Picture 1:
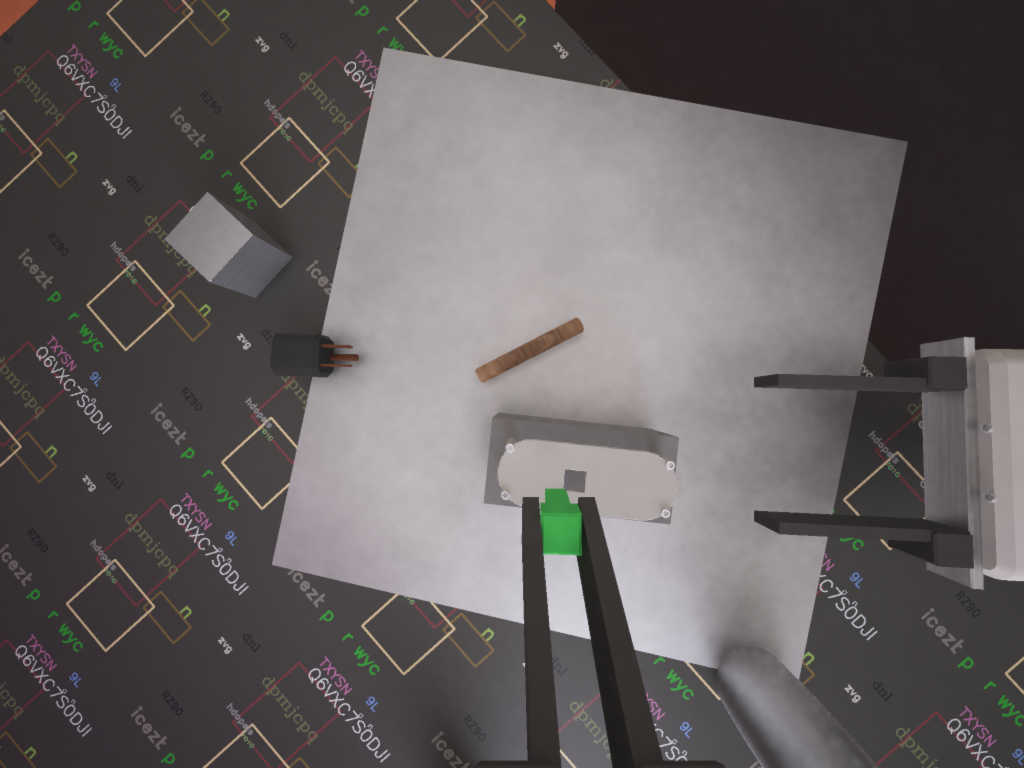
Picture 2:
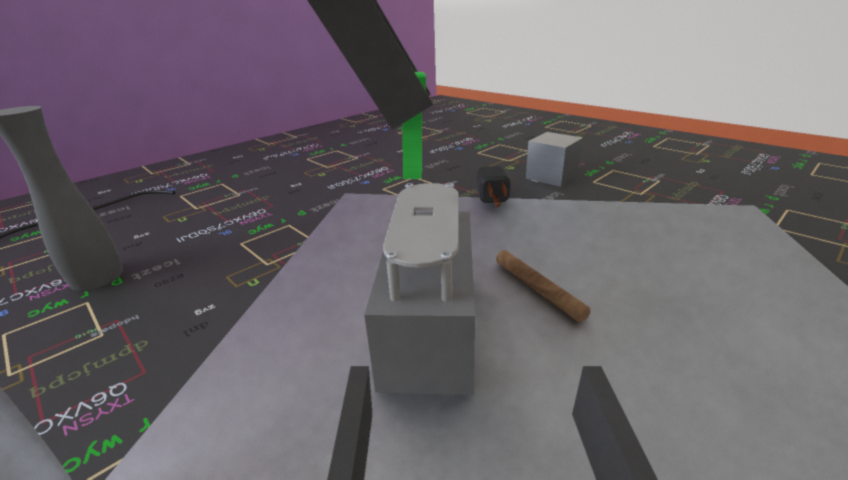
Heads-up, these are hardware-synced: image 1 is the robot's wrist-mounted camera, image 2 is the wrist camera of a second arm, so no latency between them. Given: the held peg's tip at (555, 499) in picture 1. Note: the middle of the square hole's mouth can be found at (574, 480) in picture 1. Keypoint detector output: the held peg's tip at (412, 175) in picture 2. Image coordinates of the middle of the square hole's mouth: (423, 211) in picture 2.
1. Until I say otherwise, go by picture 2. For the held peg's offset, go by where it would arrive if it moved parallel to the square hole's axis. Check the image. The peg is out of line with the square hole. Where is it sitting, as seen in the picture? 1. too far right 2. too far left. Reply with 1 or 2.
2

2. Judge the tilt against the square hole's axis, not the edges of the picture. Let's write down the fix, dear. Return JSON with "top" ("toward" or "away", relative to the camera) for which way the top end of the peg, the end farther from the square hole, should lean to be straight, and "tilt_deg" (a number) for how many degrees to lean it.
{"top": "toward", "tilt_deg": 2.3}

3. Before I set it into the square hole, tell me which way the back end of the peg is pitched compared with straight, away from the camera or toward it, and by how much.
Away from the camera by 2.3°
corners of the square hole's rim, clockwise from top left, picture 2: (414, 206), (433, 206), (432, 215), (412, 215)
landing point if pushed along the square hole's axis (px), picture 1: (552, 490)

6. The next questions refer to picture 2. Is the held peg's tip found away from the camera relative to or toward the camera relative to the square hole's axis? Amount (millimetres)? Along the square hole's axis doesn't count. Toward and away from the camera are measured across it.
away, 11 mm
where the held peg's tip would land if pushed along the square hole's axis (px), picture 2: (414, 203)

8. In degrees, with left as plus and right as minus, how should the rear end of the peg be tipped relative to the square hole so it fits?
+2.9°
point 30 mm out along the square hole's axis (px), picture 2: (420, 156)
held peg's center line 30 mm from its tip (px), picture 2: (411, 119)
